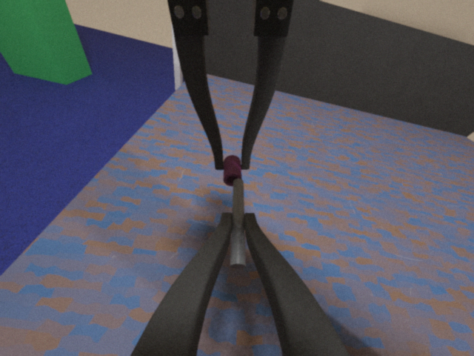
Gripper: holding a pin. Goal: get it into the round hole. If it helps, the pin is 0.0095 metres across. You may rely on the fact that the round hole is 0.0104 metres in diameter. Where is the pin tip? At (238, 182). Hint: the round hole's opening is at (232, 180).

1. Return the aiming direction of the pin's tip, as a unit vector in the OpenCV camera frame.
[0.01, -0.71, 0.70]
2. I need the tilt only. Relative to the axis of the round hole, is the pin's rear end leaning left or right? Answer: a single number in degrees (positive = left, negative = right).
3
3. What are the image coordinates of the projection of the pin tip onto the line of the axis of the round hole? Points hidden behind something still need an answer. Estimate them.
(232, 181)
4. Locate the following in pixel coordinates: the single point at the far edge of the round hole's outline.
(232, 184)
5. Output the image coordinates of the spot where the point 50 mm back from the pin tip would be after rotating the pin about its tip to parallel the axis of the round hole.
(241, 234)
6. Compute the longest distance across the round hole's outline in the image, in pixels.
12 px
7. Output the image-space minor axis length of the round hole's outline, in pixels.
8 px
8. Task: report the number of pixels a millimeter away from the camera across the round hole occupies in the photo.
0.8
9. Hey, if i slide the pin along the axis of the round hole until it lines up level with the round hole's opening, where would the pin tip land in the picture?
(238, 181)
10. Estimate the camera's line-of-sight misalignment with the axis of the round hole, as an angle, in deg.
46°
